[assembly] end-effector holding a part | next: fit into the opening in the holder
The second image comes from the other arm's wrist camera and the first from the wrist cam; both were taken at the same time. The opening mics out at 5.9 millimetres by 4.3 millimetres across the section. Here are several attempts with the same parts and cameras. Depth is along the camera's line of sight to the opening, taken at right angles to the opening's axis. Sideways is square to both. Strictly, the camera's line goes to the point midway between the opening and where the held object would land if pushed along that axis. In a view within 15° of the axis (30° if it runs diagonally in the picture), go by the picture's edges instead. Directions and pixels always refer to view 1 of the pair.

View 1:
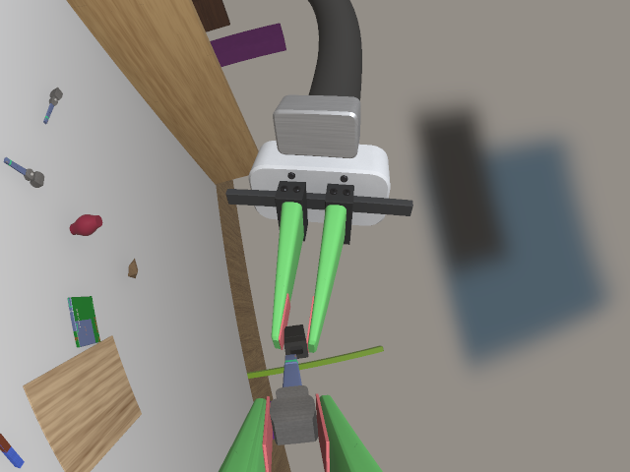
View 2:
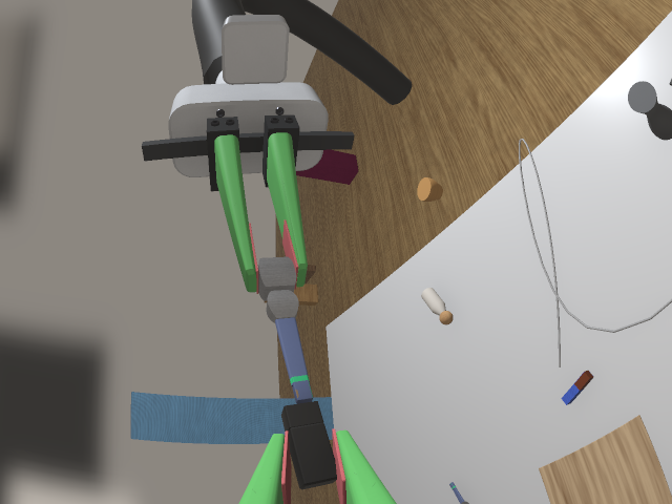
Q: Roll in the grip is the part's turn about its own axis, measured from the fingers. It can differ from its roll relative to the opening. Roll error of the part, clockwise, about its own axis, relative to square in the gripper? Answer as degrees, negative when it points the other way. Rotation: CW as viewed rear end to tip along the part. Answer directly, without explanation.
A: -4
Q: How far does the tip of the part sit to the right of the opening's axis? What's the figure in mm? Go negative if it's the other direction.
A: -2.7
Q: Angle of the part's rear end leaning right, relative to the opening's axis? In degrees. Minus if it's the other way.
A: -1
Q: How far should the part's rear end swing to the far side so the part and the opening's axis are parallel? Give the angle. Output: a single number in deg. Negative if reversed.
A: 1
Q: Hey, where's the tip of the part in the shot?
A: (291, 358)
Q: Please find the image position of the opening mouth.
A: (296, 350)

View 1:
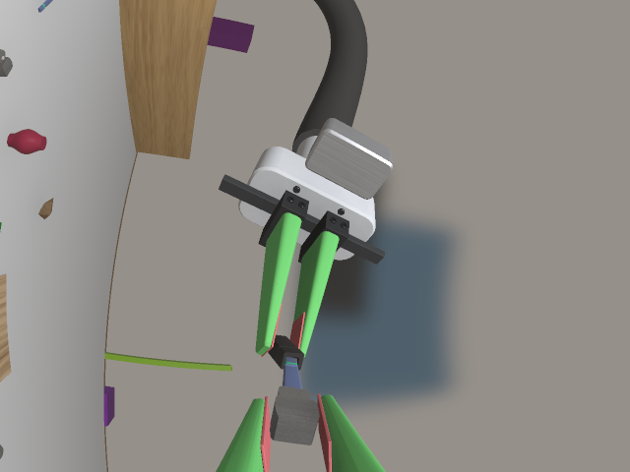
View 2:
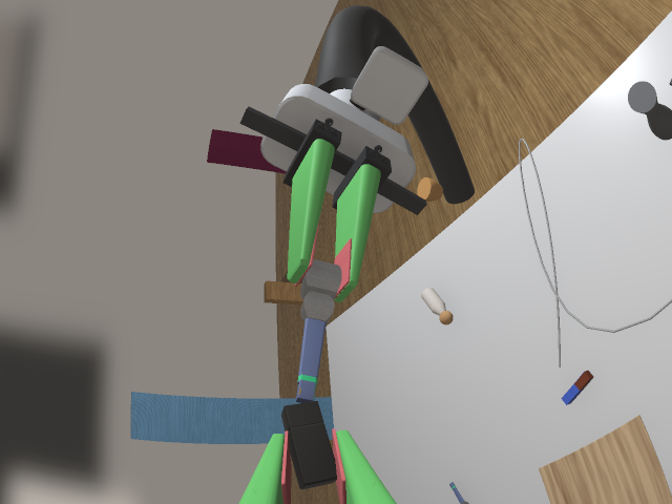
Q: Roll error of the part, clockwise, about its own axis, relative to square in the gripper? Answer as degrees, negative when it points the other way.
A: 14
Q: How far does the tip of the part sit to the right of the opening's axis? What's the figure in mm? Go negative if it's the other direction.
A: -0.6
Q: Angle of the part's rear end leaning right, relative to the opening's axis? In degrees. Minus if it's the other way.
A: -13
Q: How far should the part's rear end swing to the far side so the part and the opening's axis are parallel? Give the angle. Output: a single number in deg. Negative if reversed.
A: 16
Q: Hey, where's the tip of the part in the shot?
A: (290, 360)
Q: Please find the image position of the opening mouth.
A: (292, 361)
